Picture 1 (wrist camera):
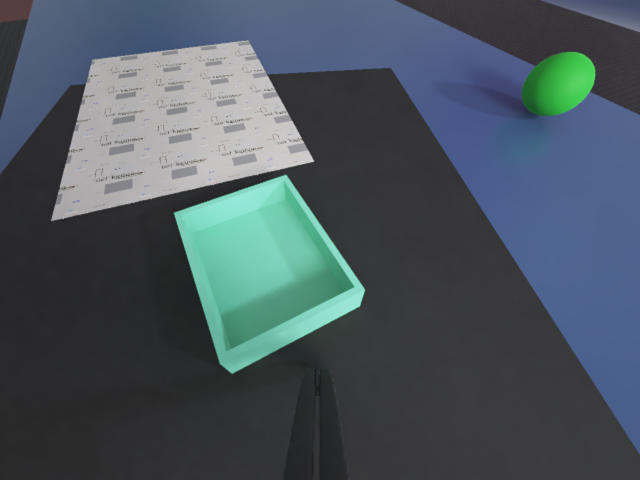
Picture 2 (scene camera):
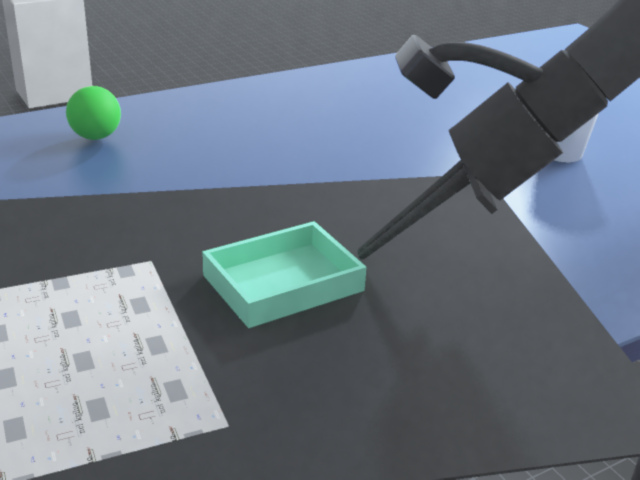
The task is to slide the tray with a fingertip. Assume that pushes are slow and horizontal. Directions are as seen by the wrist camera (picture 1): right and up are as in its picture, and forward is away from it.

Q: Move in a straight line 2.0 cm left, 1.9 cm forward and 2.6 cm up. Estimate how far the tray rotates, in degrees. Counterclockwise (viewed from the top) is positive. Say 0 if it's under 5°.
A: 0

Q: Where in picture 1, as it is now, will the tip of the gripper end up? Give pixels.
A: (284, 313)
